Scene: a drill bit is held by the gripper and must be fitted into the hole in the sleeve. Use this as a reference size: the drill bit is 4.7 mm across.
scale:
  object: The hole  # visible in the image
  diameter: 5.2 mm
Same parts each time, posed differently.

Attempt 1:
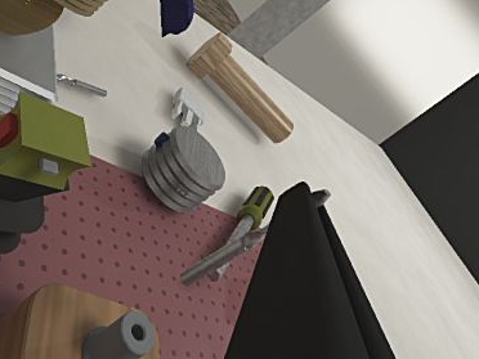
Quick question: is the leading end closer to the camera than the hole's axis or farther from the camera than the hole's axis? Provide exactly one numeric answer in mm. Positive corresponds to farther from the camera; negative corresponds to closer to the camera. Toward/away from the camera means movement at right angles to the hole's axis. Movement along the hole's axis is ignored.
+1.1
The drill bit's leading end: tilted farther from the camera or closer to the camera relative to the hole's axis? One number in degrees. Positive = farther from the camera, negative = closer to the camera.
0
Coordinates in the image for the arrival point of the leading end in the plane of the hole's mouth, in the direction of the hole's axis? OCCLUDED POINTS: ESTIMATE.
(133, 316)
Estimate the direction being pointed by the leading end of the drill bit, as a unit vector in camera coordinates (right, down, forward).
[-0.80, 0.56, 0.22]
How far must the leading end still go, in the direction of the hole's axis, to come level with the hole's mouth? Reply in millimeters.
22.3 mm

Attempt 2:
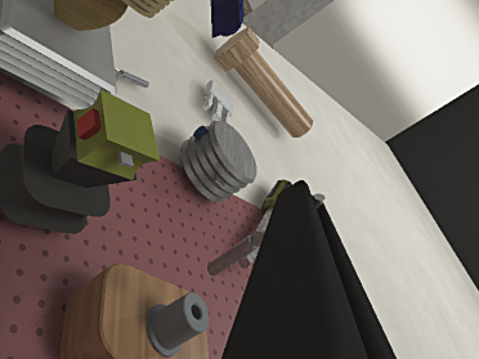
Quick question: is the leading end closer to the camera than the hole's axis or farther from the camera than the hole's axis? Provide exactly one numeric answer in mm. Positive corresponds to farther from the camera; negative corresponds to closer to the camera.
-4.8
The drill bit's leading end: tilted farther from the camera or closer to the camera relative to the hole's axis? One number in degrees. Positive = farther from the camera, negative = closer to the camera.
+19
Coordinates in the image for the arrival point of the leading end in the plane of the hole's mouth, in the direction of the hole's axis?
(178, 290)
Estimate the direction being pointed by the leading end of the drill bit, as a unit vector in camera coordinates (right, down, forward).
[-0.63, 0.59, 0.51]
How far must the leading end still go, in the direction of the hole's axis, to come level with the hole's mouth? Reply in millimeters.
15.3 mm

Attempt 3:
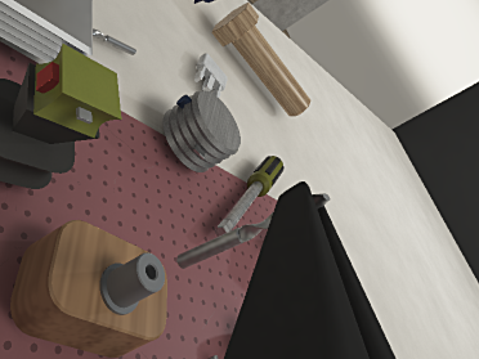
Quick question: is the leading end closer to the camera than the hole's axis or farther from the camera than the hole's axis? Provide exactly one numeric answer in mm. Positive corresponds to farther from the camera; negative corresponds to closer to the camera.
-8.2
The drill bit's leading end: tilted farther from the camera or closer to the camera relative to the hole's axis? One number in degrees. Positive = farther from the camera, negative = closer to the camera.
+2
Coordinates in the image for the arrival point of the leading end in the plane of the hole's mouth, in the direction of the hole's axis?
(139, 284)
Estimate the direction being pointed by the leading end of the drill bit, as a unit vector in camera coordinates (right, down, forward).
[-0.83, 0.47, 0.32]
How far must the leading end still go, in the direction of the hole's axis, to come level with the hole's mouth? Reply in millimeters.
18.2 mm

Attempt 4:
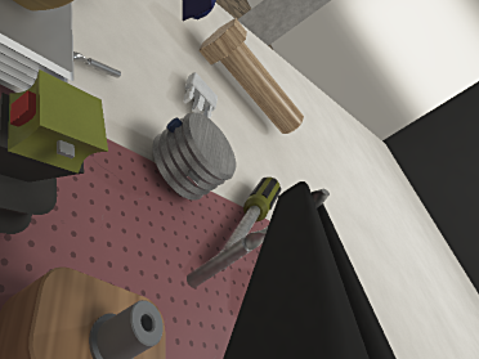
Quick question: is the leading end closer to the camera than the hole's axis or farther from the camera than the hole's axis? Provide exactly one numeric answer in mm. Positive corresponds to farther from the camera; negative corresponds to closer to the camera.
+6.0
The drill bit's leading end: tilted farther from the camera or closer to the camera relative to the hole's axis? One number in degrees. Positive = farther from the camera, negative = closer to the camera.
+4
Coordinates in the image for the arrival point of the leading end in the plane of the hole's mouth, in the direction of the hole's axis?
(154, 303)
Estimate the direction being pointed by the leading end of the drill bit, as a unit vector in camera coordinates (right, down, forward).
[-0.76, 0.59, 0.28]
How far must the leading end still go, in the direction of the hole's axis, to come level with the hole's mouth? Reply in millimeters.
15.6 mm

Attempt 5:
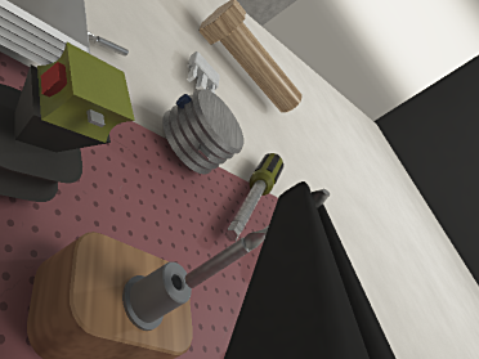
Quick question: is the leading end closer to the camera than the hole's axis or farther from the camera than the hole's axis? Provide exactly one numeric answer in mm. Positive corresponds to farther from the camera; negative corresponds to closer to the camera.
-3.1
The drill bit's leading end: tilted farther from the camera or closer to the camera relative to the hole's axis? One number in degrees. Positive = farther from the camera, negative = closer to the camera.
+3
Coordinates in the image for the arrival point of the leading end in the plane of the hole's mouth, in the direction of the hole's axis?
(175, 290)
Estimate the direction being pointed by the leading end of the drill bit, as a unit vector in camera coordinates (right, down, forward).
[-0.77, 0.59, 0.26]
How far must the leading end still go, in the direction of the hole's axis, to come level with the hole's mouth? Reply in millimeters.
5.8 mm

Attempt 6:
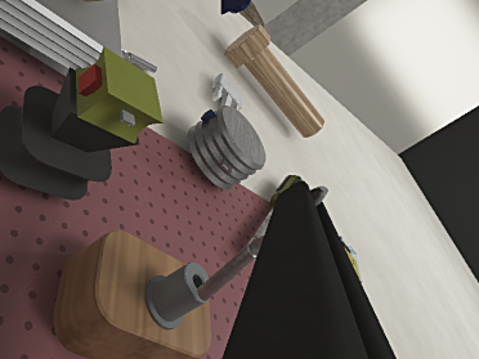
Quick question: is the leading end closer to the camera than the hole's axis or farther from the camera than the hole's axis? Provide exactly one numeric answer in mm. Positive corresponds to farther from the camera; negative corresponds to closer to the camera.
-6.1
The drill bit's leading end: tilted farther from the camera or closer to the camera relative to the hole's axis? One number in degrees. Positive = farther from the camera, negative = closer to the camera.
+6
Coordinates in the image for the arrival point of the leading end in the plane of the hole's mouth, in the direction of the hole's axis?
(195, 298)
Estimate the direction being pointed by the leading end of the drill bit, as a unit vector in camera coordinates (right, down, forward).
[-0.68, 0.68, 0.27]
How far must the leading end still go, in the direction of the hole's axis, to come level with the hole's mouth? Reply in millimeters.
3.0 mm

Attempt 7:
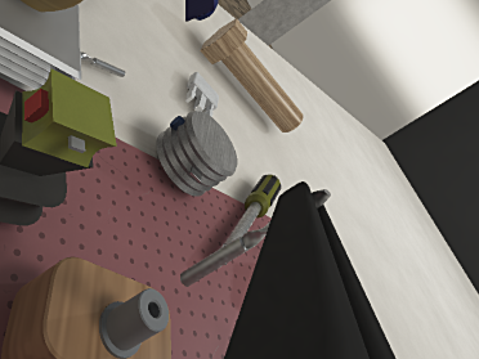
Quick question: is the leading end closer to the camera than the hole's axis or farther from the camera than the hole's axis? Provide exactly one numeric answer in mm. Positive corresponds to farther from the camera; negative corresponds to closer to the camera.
-3.6
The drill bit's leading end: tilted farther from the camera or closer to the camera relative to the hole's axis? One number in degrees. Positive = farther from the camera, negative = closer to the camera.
0
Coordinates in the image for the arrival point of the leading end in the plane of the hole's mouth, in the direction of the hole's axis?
(144, 304)
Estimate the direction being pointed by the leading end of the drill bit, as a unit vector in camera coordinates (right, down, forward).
[-0.80, 0.56, 0.22]
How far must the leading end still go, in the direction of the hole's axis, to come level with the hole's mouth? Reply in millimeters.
16.7 mm

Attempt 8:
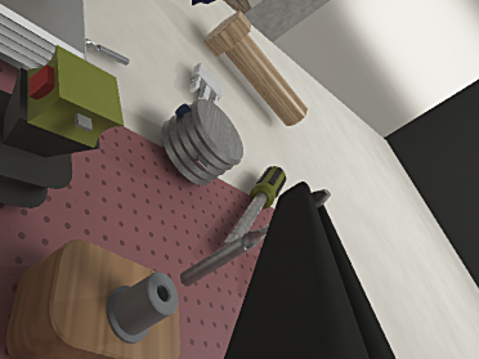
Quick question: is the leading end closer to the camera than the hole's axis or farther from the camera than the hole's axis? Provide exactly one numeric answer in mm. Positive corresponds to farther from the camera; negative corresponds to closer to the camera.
0.0
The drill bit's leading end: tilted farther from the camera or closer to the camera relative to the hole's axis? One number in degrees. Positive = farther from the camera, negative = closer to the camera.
0
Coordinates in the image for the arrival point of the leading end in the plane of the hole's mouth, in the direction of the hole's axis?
(164, 292)
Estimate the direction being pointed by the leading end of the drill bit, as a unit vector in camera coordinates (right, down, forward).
[-0.80, 0.56, 0.22]
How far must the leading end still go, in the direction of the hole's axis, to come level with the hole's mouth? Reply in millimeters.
8.4 mm
